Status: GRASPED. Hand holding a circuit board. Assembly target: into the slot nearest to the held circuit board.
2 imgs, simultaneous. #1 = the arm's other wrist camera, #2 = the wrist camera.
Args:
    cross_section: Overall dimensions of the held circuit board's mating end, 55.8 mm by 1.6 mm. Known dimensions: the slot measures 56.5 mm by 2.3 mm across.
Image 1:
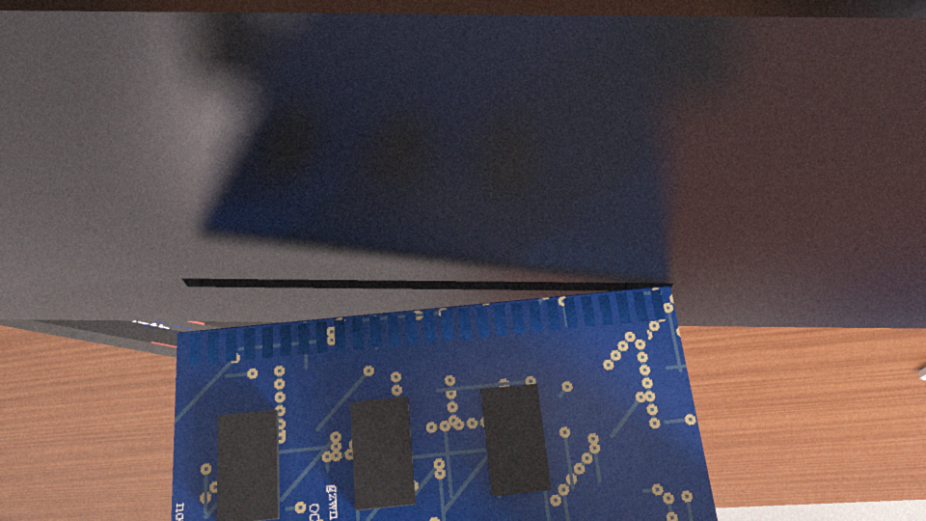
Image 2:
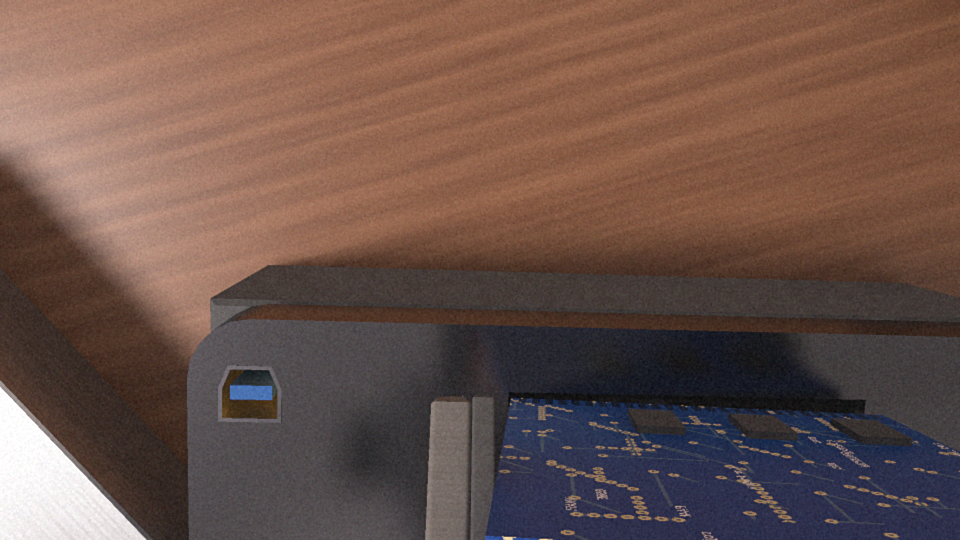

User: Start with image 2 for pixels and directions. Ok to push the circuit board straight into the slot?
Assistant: Not yet. Swing the circuit board's rear end 6° right and 6° down in the image, pivoting on its leading end. Then guide it straight in.
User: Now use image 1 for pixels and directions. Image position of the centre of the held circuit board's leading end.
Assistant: (427, 310)
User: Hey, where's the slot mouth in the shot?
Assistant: (427, 285)
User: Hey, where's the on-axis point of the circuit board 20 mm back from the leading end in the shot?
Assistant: (442, 491)
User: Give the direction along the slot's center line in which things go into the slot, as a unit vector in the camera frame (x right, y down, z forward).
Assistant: [0.01, -0.89, 0.46]
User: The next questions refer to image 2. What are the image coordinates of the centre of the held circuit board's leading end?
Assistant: (694, 411)
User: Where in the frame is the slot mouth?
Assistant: (688, 403)
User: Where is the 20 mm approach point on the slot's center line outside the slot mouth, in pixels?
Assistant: (731, 447)
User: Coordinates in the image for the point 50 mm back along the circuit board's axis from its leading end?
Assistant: (795, 516)
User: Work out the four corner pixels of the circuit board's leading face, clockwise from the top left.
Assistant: (516, 397), (877, 414), (876, 425), (516, 408)
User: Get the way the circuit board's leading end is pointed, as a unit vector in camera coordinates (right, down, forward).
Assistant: [0.06, -0.03, 1.00]
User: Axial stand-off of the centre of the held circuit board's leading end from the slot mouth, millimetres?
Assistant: 3 mm
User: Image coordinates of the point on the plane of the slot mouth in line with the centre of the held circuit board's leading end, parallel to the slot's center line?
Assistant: (688, 404)
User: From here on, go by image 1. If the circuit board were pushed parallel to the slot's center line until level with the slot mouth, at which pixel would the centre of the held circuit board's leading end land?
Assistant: (428, 284)
